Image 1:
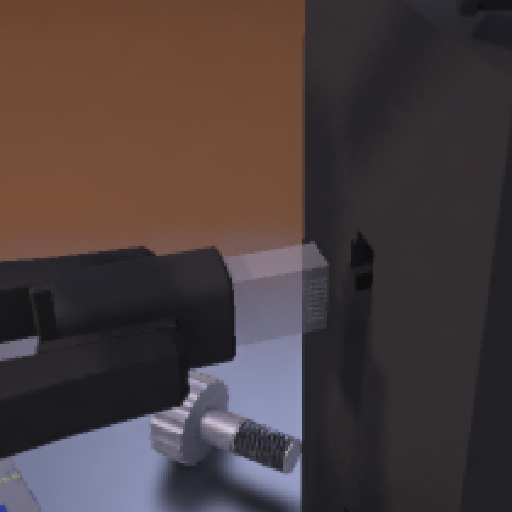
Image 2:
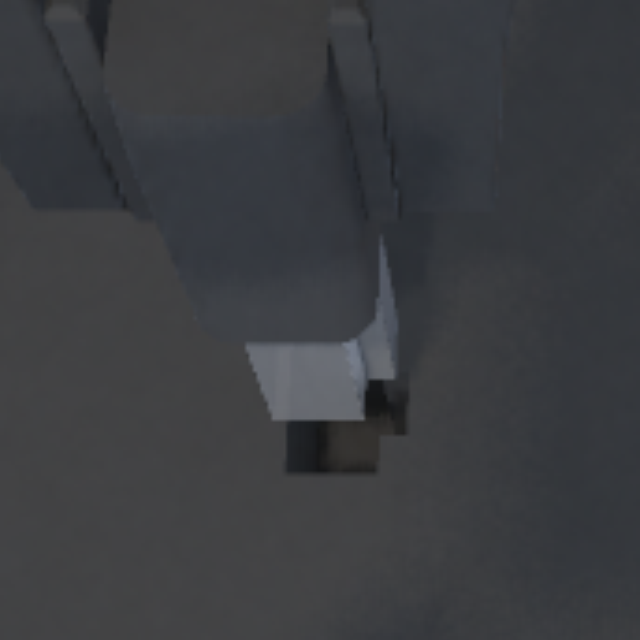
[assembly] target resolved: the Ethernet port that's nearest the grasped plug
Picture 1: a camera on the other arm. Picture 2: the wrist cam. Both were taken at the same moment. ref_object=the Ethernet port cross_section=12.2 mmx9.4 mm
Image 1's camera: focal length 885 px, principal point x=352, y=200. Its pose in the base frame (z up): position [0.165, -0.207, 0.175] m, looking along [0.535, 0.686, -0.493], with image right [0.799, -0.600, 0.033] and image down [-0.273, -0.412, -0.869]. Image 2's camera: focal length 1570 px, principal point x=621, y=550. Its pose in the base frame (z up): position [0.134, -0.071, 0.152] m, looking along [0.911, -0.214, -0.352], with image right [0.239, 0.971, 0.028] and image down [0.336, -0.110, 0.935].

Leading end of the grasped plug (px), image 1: x=322, y=285
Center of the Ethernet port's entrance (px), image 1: x=363, y=272
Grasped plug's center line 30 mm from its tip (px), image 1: x=123, y=322
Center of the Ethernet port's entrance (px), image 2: x=334, y=403
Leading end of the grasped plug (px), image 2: x=322, y=351
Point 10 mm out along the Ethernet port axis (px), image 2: x=316, y=342
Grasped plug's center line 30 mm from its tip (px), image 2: x=252, y=102
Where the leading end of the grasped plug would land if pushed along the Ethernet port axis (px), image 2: x=334, y=392
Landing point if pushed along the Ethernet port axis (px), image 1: x=363, y=277
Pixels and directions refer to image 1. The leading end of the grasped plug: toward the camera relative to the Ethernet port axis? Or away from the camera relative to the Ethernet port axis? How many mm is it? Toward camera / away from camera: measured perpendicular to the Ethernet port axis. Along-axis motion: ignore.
Away, 1 mm
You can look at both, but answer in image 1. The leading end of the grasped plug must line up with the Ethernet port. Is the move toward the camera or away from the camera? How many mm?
Toward, 1 mm
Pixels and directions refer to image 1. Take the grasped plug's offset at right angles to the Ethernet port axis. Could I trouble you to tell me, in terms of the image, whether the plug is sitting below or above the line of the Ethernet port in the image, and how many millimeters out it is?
Below, 1 mm
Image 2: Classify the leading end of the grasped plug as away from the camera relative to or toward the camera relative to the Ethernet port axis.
Away
